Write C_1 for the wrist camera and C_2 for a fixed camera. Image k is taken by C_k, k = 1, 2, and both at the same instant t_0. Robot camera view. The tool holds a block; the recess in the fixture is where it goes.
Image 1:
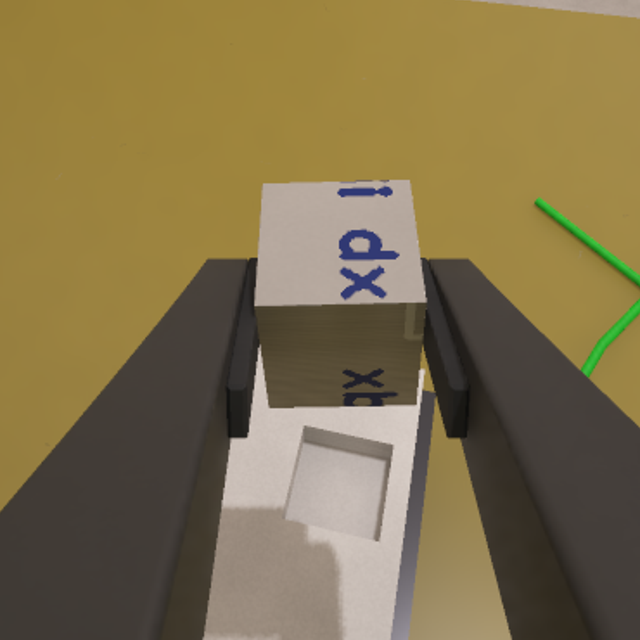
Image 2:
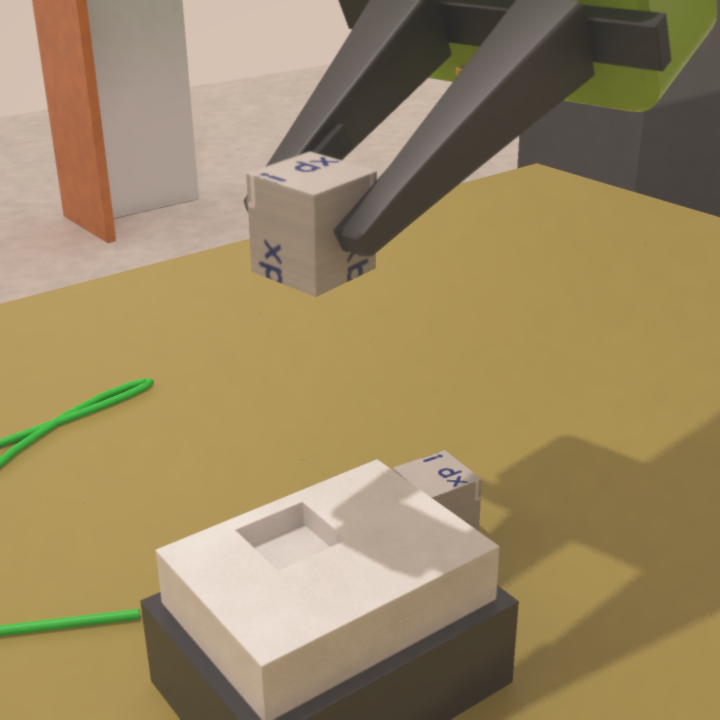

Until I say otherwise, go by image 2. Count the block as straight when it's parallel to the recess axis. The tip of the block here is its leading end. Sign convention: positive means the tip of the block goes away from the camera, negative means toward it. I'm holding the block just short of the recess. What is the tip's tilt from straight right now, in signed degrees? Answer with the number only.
2.5

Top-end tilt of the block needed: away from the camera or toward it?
The top end needs tilting 2.5° away from the camera.

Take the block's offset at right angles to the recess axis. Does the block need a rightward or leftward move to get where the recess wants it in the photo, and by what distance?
Leftward, 9 mm

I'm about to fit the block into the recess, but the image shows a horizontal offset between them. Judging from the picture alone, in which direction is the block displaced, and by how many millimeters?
Right, 9 mm.

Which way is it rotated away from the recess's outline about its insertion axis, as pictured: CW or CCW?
CCW

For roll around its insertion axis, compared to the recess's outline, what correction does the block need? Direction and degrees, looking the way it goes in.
Clockwise 12.7°

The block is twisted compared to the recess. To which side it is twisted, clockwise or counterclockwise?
Counterclockwise

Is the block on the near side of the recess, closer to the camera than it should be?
No
